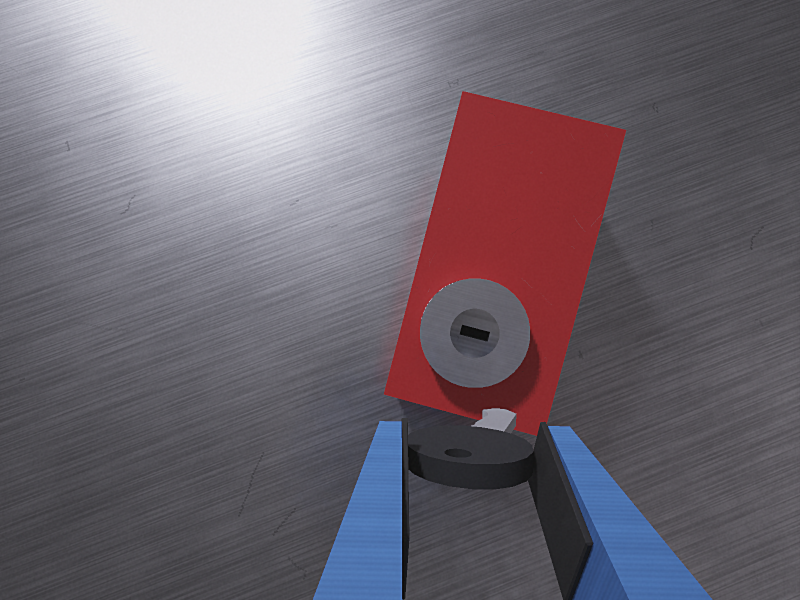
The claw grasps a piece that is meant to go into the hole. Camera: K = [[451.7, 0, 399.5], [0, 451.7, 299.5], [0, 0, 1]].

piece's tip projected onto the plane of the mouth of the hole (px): (484, 388)

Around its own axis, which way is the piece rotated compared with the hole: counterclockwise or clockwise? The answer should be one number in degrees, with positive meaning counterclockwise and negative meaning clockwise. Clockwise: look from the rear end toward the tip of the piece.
+13.2

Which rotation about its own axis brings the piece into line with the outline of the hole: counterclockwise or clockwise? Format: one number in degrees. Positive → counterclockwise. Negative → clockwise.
-13.2
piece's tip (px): (500, 414)
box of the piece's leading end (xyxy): [495, 408, 505, 420]

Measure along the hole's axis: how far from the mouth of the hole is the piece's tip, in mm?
Can't tell exactly from nearly end-on: roughly 17 to 30 mm. A look from the side would help.

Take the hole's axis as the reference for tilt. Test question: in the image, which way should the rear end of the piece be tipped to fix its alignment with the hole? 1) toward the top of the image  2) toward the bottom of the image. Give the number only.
2
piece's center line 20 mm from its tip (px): (480, 438)
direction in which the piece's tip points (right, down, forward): [0.38, 0.02, 0.92]
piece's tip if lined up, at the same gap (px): (488, 344)
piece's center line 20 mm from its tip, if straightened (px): (520, 445)
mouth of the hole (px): (474, 333)

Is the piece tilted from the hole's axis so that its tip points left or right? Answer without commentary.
right

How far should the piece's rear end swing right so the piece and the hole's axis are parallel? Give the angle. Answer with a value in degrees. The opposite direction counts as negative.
+19.7

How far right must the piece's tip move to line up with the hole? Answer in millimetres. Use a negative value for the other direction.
-2.6

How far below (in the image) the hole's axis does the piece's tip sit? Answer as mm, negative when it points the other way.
+15.4

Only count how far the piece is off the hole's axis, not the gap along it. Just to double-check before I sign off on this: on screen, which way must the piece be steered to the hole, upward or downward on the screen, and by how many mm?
Upward, 15.4 mm
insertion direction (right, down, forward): [0.05, -0.02, 1.00]
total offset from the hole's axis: 15.6 mm
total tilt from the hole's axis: 19.8°
